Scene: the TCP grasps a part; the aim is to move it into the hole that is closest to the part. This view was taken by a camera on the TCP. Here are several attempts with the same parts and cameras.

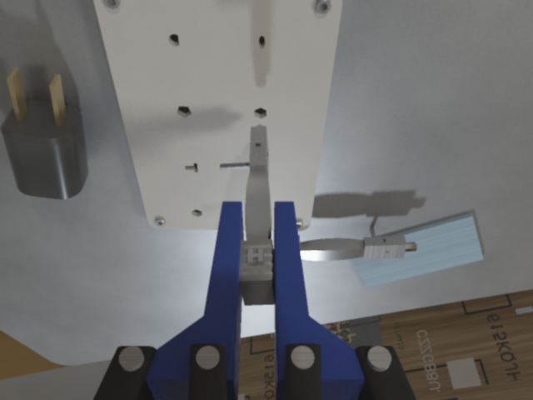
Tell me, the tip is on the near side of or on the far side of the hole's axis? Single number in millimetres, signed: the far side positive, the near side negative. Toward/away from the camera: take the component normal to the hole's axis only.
+0.1
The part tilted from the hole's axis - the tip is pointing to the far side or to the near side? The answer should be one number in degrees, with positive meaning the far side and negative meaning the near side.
0
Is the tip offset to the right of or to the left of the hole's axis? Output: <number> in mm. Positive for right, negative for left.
-0.1
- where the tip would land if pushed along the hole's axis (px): [260, 113]

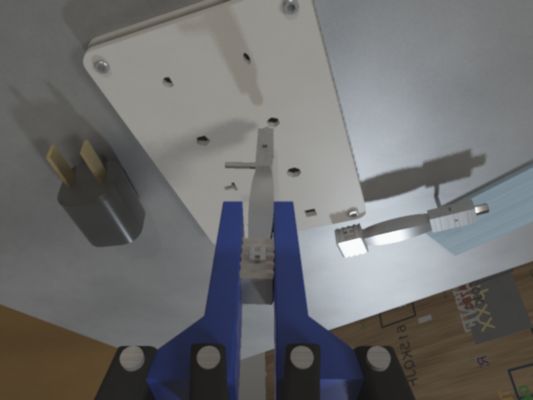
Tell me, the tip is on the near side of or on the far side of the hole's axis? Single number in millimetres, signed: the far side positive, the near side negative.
-1.2
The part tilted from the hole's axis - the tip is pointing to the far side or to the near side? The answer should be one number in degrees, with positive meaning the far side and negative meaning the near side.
+4
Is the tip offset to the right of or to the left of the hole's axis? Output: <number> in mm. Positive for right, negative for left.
-2.3
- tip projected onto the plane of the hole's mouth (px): [266, 120]

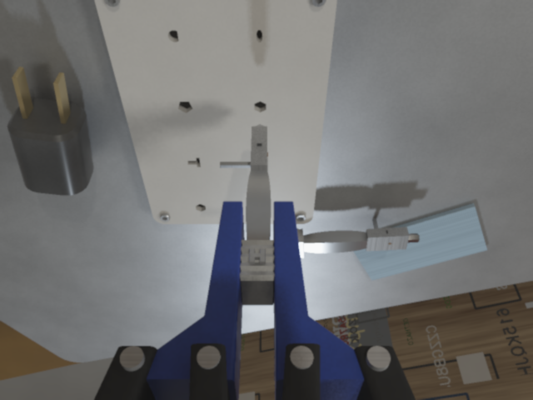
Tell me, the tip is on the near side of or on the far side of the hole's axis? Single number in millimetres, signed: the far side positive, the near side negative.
0.0
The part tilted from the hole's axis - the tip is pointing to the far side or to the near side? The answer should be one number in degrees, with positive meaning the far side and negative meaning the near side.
0
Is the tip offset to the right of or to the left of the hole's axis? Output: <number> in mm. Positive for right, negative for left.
0.0
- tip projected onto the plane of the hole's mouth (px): [260, 106]

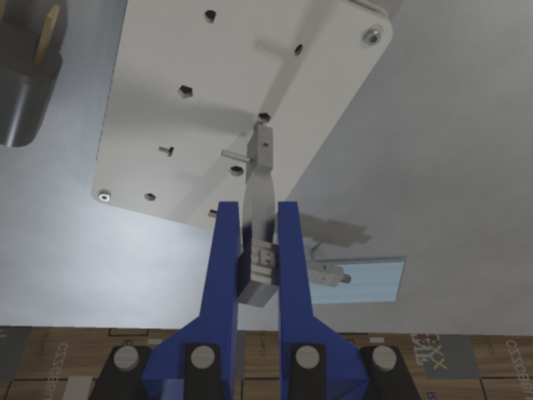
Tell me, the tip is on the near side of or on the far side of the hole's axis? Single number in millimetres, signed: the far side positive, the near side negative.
+3.5
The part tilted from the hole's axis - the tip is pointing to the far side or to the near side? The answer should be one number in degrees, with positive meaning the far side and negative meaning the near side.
0
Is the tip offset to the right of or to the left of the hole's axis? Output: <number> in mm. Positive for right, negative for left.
-1.2
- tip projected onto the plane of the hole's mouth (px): [259, 126]

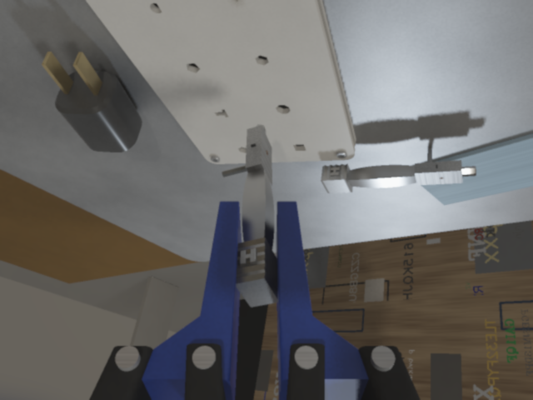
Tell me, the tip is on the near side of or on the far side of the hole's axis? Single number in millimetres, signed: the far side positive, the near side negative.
+7.9
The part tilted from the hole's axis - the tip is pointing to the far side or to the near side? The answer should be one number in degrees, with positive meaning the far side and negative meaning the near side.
+18
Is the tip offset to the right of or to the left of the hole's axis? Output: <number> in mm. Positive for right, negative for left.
+3.8
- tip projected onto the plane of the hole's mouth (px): [269, 78]
